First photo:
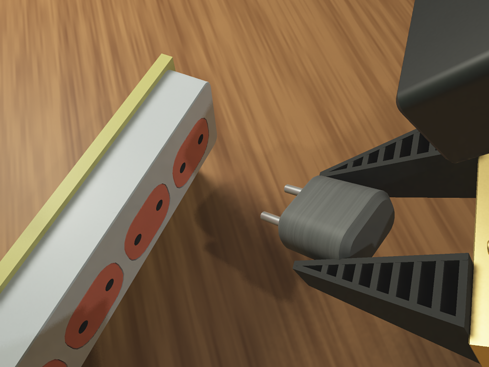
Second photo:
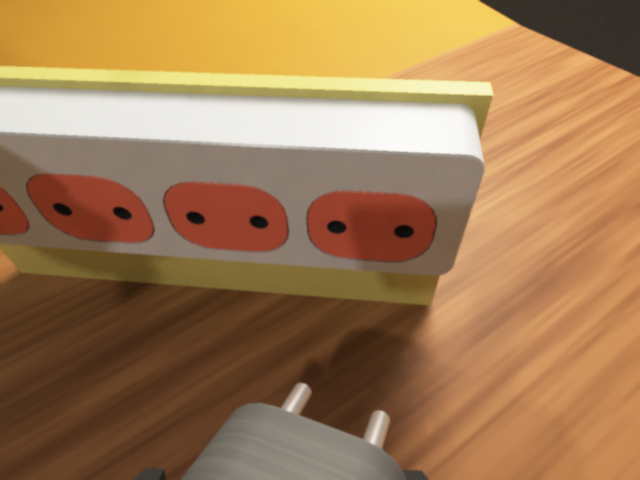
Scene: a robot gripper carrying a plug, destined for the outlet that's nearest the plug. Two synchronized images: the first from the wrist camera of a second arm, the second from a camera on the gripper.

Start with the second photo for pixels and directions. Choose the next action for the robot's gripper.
Swing the plug's tail end 13° right and 30° away from the camera, pivoting on its leading end. Twist it 3° counterclockwise, as seen from its tail end. Move the plug 4 mm right and 9 mm toward the camera. Then guide it straight in.
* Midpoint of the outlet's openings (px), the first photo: (191, 153)
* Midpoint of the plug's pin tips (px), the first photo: (274, 201)
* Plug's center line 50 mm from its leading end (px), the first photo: (361, 230)
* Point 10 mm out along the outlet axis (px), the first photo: (209, 159)
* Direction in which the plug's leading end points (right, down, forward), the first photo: [-0.66, -0.21, 0.72]
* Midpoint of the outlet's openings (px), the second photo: (369, 229)
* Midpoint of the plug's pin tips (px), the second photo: (341, 403)
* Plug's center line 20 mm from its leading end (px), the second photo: (311, 467)
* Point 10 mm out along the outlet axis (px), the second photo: (368, 256)
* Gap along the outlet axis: 47 mm
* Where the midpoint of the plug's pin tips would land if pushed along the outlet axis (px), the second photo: (354, 248)
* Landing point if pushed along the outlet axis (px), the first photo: (190, 169)
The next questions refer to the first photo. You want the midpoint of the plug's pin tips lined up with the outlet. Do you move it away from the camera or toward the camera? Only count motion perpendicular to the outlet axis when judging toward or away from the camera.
Toward
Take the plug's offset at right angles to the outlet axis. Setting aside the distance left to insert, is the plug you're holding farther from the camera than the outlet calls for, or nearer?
Farther
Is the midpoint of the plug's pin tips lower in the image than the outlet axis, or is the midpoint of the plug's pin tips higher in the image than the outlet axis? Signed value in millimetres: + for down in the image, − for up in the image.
8
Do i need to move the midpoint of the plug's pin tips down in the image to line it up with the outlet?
No
